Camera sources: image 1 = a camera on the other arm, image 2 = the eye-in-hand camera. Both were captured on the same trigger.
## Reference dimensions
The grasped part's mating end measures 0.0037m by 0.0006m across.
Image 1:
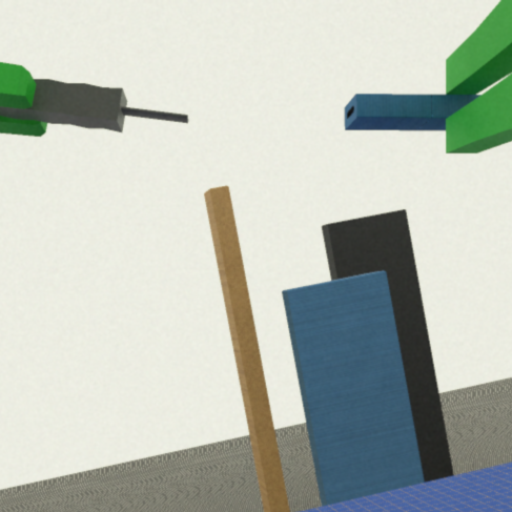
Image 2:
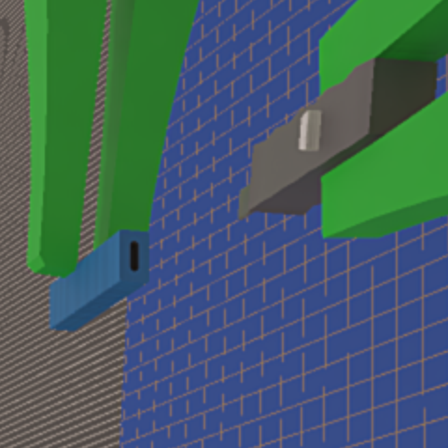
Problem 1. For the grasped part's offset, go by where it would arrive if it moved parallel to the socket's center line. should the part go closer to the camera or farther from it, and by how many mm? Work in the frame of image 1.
closer to the camera, 2.3 mm
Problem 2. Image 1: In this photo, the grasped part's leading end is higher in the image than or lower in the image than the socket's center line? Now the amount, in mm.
1.4 mm lower
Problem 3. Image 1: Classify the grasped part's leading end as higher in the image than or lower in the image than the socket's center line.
Lower
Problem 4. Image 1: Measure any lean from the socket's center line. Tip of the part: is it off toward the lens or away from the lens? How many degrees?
Toward the lens, 10°
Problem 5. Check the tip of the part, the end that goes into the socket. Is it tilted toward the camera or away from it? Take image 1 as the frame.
Toward the camera
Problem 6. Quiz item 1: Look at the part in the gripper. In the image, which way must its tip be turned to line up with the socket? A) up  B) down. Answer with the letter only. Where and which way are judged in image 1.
A
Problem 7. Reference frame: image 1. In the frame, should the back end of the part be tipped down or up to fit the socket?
down
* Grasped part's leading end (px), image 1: [187, 119]
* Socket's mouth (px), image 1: [350, 112]
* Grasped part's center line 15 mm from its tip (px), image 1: [105, 108]
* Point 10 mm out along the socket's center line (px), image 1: [293, 111]
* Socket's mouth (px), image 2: [134, 256]
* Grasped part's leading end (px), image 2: [241, 205]
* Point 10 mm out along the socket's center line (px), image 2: [166, 232]
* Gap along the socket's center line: 28.4 mm
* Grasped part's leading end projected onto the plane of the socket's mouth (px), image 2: [138, 275]
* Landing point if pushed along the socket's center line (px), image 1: [346, 120]
